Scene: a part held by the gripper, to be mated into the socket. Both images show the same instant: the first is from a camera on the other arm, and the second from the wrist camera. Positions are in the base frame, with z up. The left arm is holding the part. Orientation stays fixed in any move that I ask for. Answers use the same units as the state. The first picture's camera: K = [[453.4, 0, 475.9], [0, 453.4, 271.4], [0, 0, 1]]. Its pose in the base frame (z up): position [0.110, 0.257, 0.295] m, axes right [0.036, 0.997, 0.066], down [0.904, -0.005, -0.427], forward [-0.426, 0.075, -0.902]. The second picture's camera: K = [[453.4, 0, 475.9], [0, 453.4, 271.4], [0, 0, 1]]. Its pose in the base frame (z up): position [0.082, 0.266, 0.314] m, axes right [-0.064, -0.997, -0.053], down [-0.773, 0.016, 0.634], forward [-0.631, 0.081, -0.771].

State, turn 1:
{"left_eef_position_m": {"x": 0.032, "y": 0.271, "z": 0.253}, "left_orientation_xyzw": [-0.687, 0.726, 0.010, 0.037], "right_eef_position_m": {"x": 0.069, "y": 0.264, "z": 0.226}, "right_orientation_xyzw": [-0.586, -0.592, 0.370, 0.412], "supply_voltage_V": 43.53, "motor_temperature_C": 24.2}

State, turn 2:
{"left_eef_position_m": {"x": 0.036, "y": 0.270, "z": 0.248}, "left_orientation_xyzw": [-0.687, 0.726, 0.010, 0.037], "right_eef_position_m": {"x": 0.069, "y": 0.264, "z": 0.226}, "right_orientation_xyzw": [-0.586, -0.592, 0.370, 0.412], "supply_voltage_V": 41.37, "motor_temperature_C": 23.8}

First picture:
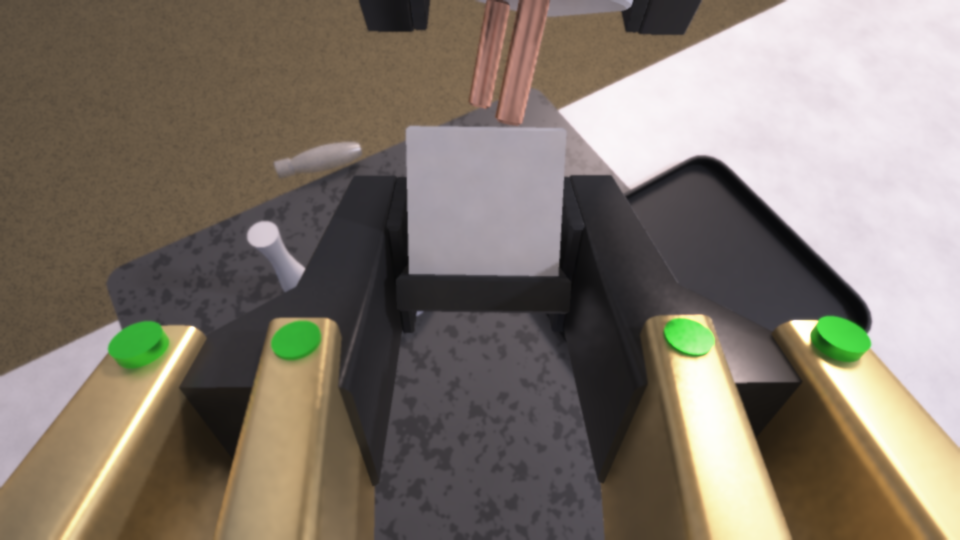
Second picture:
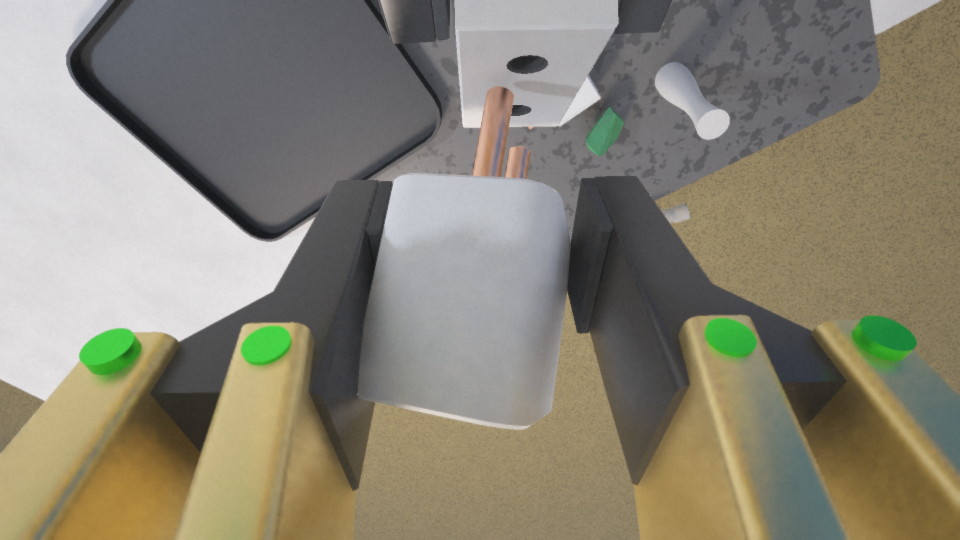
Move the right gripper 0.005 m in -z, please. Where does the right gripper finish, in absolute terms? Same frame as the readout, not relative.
{"x": 0.069, "y": 0.264, "z": 0.221}
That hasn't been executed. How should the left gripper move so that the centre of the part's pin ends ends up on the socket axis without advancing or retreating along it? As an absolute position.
{"x": 0.039, "y": 0.268, "z": 0.252}
